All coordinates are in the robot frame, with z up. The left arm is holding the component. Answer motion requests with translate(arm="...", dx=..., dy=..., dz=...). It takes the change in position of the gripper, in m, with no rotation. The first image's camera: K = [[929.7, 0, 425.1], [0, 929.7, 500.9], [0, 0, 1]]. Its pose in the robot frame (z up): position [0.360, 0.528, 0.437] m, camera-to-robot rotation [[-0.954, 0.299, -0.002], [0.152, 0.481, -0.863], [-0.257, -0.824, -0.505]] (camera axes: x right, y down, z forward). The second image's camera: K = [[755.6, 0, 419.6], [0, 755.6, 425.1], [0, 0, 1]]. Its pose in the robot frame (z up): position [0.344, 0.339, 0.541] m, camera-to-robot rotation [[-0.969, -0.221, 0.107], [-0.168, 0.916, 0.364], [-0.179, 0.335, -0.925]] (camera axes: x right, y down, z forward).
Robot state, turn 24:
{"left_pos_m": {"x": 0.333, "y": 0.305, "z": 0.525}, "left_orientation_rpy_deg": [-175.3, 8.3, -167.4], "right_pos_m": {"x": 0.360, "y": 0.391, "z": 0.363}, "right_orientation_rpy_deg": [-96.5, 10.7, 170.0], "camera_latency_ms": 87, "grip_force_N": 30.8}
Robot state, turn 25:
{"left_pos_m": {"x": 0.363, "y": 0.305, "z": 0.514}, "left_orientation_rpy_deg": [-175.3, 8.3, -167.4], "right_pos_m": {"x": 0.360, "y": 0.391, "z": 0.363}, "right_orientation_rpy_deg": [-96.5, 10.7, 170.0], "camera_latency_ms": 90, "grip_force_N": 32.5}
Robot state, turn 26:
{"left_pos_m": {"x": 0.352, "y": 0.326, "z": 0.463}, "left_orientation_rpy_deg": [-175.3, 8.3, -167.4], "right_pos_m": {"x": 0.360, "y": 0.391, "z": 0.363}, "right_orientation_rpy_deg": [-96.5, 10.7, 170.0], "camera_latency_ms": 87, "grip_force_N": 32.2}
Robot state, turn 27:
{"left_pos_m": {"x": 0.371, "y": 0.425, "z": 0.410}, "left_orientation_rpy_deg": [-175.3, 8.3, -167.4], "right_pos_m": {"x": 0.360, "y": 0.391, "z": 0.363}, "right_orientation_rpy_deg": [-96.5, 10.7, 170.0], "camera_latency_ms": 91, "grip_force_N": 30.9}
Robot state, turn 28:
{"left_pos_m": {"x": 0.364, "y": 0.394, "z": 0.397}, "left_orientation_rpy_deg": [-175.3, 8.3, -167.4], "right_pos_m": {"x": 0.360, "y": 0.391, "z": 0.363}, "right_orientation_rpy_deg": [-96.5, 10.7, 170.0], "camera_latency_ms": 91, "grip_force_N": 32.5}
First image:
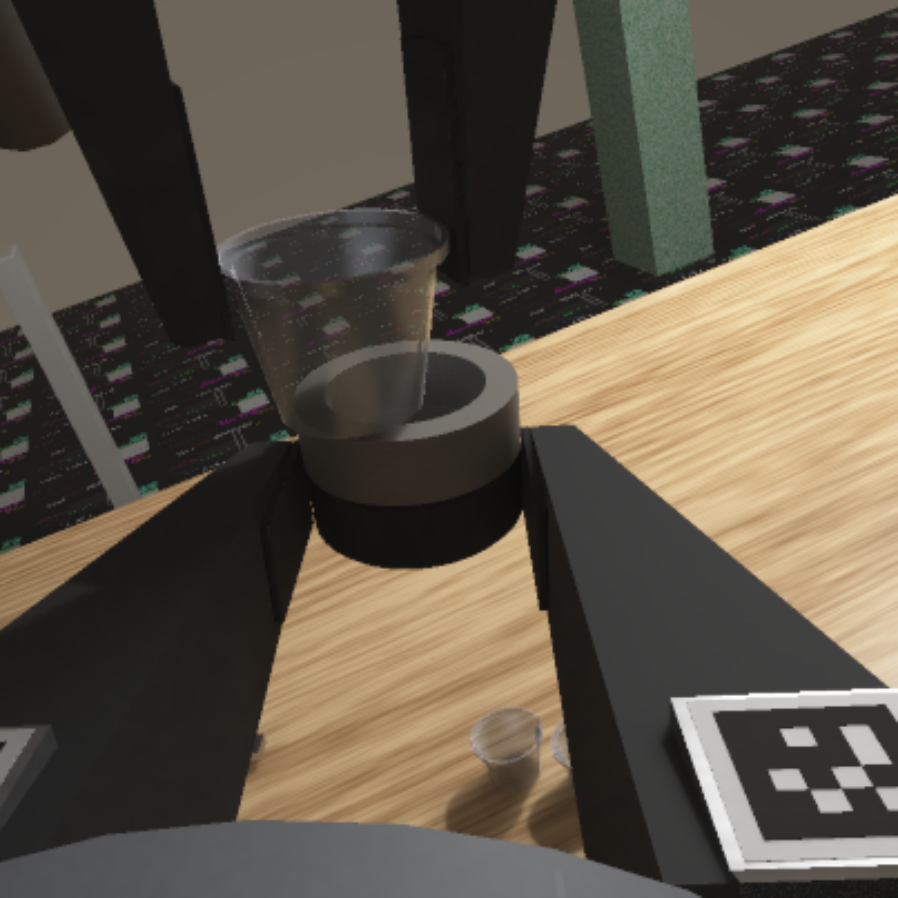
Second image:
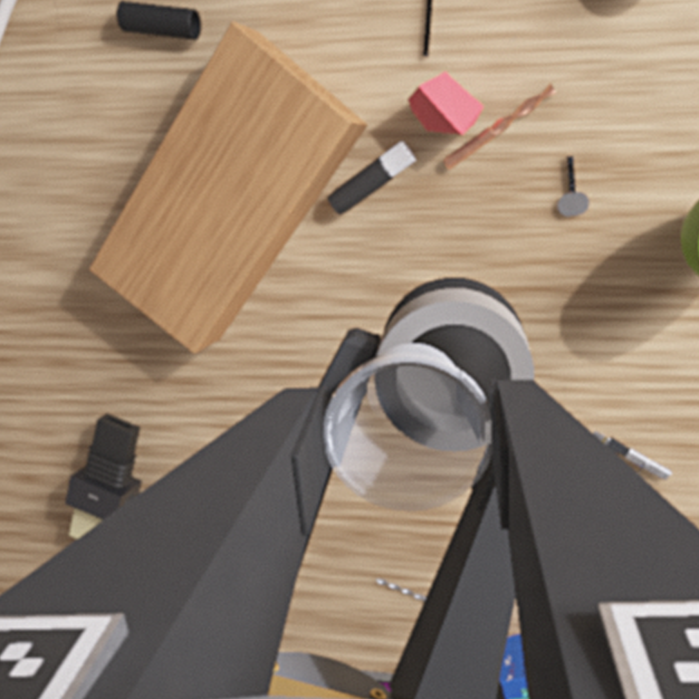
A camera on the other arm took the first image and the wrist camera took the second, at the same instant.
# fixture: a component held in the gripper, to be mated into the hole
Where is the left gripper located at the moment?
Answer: {"x": 0.364, "y": 0.394, "z": 0.397}

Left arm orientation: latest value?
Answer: [-175.3, 8.3, -167.4]

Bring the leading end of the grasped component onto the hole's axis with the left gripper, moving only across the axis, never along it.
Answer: translate(arm="left", dx=-0.009, dy=-0.004, dz=-0.001)

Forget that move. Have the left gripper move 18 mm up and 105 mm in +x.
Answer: translate(arm="left", dx=0.105, dy=0.000, dz=0.018)
